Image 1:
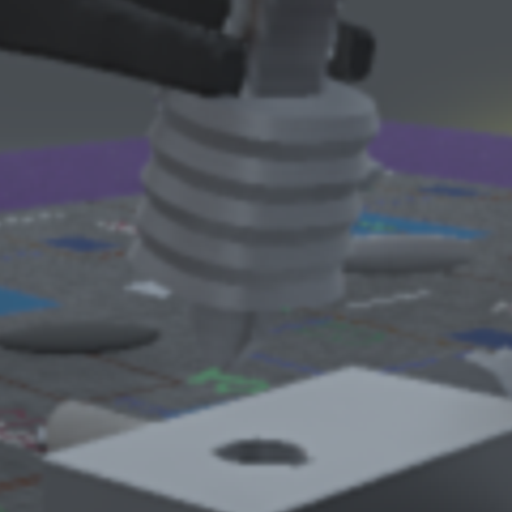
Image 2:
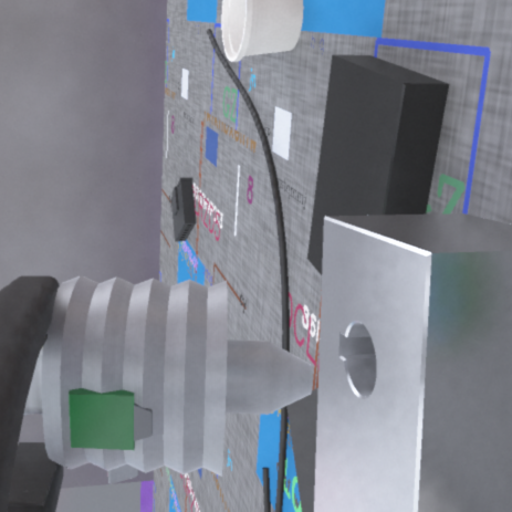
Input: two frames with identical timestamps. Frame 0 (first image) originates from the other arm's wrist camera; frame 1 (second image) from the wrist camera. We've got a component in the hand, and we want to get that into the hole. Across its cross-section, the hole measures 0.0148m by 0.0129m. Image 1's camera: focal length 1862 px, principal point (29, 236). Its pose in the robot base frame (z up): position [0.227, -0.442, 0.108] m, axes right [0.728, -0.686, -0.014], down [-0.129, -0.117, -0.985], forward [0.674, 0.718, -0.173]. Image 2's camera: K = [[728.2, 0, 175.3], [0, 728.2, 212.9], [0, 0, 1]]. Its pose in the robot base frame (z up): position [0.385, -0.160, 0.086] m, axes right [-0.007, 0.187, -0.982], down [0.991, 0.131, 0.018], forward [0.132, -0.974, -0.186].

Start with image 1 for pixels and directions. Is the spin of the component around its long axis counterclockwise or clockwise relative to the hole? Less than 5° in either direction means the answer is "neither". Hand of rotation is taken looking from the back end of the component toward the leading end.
clockwise
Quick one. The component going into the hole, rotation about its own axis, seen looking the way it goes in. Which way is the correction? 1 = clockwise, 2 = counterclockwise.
2
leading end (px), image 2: (310, 379)
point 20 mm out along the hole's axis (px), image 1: (260, 315)
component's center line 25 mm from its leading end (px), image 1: (249, 200)
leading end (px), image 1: (218, 360)
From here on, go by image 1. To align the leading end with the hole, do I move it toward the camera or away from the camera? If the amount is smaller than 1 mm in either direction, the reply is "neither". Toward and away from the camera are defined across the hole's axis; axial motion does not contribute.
toward
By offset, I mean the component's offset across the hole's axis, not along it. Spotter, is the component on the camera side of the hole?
No
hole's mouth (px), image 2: (359, 359)
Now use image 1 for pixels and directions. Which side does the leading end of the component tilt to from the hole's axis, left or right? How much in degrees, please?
10° left
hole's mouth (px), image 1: (259, 451)
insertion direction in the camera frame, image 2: [0.98, -0.02, 0.19]
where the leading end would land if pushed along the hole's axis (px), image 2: (379, 374)
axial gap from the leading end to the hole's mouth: 12.1 mm
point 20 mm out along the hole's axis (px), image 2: (250, 365)
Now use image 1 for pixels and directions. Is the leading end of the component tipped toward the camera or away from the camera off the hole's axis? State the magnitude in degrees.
10° away
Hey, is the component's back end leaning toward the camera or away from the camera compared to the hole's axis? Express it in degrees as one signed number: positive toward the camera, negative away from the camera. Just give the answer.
10
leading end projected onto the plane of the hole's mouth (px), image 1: (218, 441)
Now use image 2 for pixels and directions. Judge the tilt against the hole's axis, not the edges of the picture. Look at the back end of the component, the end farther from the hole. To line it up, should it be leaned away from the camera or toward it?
Toward it
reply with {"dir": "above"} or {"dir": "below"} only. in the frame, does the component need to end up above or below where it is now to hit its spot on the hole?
{"dir": "above"}
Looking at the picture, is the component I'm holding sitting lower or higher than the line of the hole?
lower
